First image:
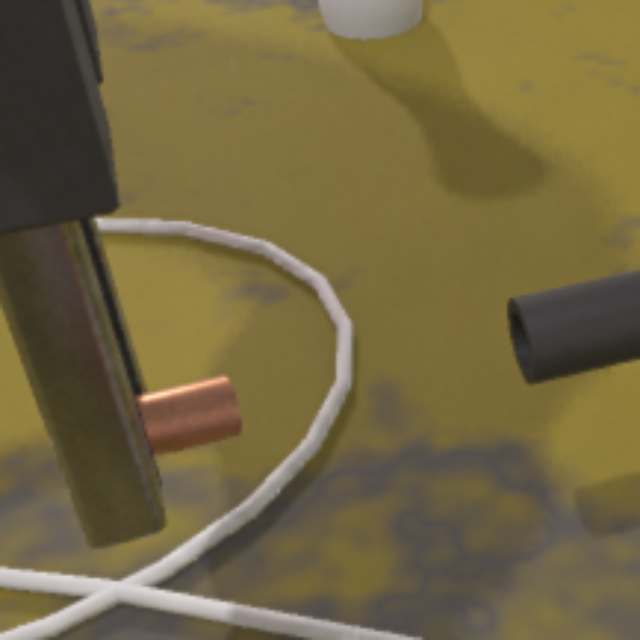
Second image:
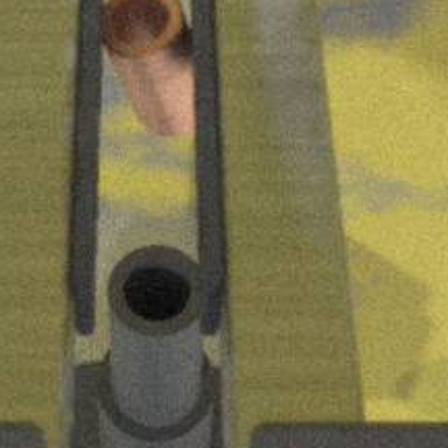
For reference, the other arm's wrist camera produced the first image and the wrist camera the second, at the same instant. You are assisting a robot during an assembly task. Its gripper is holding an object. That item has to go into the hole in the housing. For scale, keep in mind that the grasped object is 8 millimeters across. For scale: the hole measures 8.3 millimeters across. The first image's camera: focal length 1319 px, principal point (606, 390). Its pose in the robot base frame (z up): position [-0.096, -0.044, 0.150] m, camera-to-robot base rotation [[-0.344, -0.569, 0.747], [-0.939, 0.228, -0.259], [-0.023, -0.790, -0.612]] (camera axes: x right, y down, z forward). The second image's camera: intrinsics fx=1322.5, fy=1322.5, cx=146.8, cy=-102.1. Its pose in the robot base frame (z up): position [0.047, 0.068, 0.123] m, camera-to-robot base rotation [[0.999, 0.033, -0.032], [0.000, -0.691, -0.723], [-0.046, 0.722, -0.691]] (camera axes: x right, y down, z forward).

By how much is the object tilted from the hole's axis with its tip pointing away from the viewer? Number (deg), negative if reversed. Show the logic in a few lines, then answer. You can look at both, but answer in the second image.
Tip at (173, 100)
10 mm back along its center line: (153, 50)
If it were straight, that would be at (174, 39)
The difference has a component of 10.1 px toward the viewer
At about 8.44 px/mm, that's 10.1 / 8.44 = 1.2 mm
Its rear end leans asin(1.2 / 10) = 7° that way, so its tip points away from the viewer
So: 7

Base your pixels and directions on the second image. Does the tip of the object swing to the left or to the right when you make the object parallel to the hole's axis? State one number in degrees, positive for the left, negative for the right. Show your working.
Tip at (173, 100)
10 mm back along its center line: (153, 50)
If it were straight, that would be at (174, 39)
The difference has a component of 21.5 px to the left
At about 10.57 px/mm, that's 21.5 / 10.57 = 2.0 mm
Its rear end leans asin(2.0 / 10) = 12° that way, so its tip points to the right
So: 12

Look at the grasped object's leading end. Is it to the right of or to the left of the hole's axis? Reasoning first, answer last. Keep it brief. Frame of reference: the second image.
Tip at (173, 100), hole at (156, 289)
Gap along the axis ≈ 38.5 mm
Pushed straight in, it lands at (168, 284)
Its miss has a component of 11.9 px to the right
Scale that way ≈ 8.25 px/mm
Offset = 11.9 / 8.25 = 1.4 mm
So: right
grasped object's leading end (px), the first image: (230, 405)
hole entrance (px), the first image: (520, 341)
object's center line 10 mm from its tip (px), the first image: (152, 425)
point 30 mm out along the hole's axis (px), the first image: (297, 392)
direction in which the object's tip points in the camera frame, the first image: [0.85, -0.24, 0.48]
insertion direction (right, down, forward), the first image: [0.94, -0.23, 0.26]
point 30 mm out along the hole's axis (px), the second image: (158, 152)
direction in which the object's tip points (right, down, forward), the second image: [0.21, 0.59, 0.78]
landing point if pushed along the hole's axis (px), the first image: (517, 340)

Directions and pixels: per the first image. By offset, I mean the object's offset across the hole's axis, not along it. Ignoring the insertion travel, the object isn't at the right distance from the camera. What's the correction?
Bring it closer to the camera.

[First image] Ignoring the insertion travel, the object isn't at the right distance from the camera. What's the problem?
It's too far from the camera.

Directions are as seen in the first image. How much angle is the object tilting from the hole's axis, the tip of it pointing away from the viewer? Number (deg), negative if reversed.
14

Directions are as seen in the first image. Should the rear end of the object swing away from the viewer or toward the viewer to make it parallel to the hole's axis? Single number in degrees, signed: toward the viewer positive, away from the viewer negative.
-14
